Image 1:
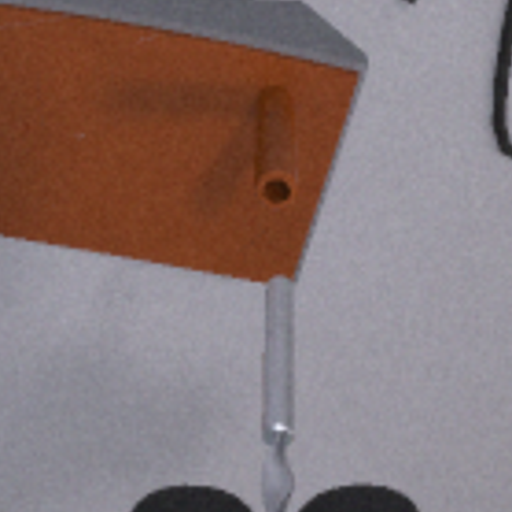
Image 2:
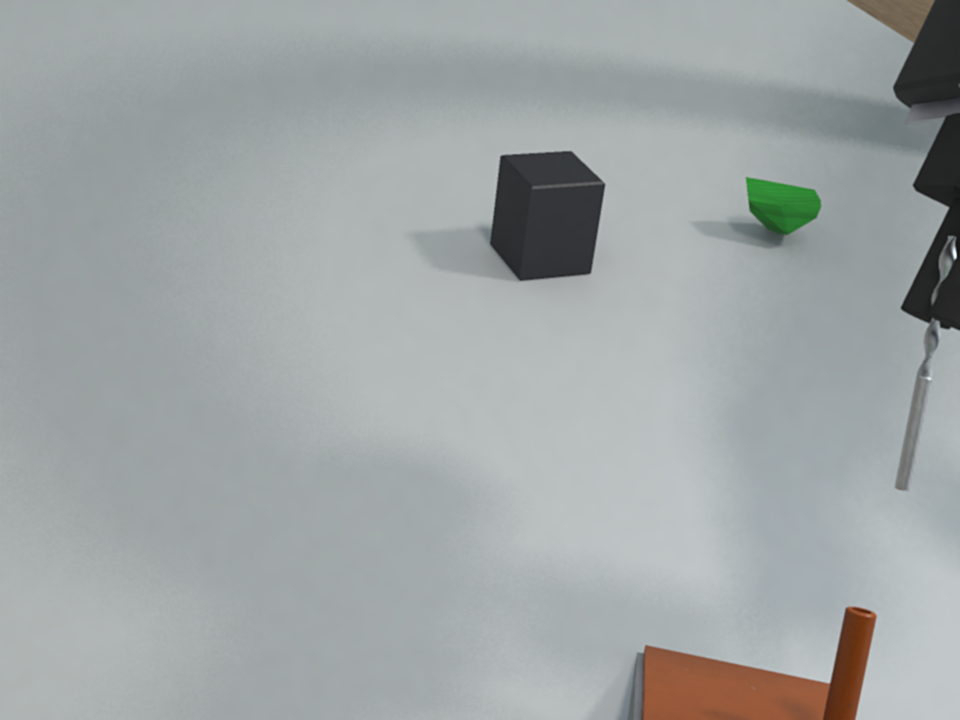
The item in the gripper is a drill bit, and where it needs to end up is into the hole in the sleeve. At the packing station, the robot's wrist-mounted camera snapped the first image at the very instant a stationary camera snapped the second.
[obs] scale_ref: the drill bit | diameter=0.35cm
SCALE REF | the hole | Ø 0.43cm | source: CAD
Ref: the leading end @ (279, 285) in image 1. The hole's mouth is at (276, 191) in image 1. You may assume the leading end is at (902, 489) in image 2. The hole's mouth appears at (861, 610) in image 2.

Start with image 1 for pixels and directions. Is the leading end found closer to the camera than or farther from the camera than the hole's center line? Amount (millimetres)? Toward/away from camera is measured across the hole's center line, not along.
closer, 3.5 mm

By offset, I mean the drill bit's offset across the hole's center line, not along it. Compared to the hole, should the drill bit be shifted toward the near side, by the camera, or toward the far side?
Toward the far side, 3.5 mm.

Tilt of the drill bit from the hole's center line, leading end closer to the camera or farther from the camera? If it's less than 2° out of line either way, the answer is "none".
none
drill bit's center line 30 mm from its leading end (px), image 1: (278, 473)
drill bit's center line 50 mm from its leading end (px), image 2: (946, 266)
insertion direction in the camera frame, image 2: [-0.17, 0.98, 0.09]
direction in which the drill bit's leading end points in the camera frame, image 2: [-0.17, 0.98, 0.07]
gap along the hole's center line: 28.2 mm
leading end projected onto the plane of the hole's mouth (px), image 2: (876, 613)
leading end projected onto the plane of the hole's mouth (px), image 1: (277, 171)

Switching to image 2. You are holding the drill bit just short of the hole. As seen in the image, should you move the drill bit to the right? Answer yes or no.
No

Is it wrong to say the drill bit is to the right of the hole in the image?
No
